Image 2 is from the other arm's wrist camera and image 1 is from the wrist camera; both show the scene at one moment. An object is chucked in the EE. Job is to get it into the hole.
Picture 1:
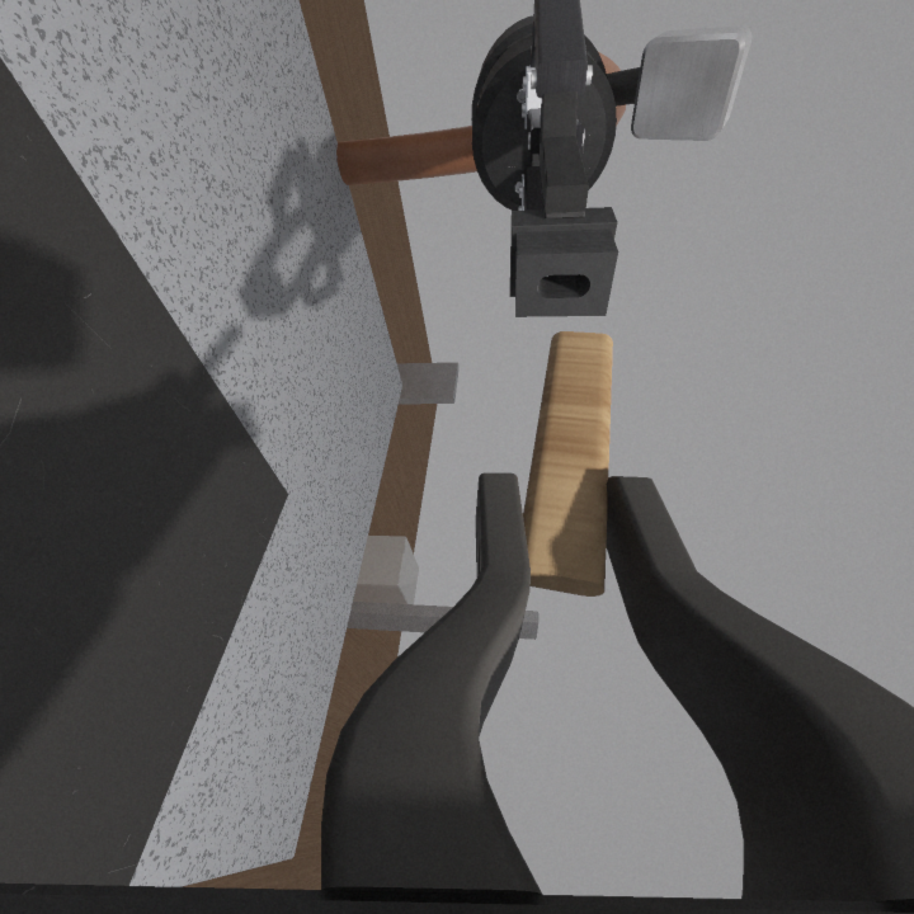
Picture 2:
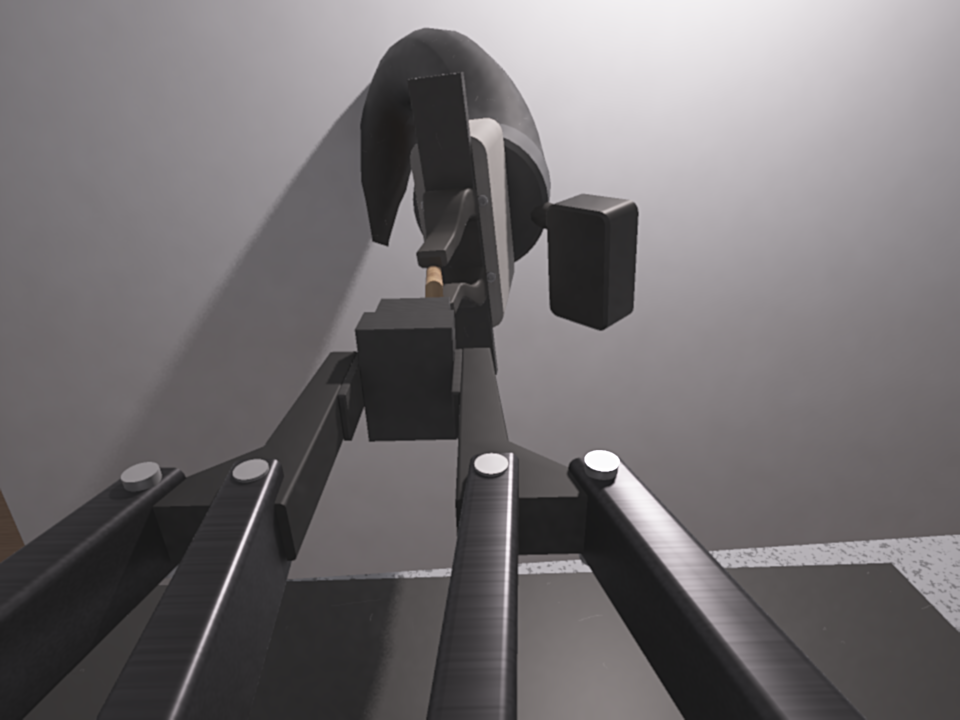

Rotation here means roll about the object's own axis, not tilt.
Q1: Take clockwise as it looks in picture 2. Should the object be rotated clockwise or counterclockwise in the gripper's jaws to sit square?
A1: Counterclockwise

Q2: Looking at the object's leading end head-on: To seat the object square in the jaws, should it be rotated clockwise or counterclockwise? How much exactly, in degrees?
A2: Counterclockwise, 7°

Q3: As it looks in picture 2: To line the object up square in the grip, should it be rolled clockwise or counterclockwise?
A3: Counterclockwise

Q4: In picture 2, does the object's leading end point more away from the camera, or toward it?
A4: Toward

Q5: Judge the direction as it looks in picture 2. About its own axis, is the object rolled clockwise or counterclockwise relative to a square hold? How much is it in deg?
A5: Clockwise, 7°
